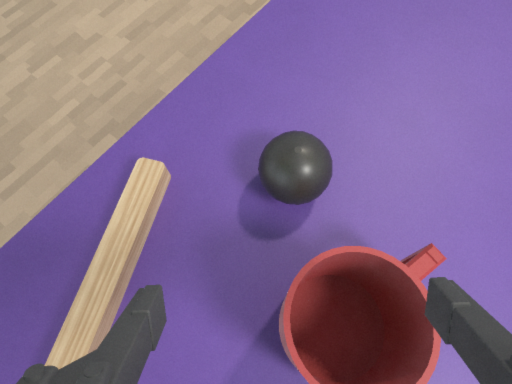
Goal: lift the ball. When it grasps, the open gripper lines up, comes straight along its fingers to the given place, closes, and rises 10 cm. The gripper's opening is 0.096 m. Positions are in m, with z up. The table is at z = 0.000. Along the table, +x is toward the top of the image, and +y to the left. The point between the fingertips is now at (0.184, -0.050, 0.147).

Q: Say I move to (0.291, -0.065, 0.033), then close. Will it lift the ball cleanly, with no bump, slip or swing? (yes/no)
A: yes

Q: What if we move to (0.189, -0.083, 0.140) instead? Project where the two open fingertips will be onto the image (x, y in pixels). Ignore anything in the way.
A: (252, 292) and (500, 286)
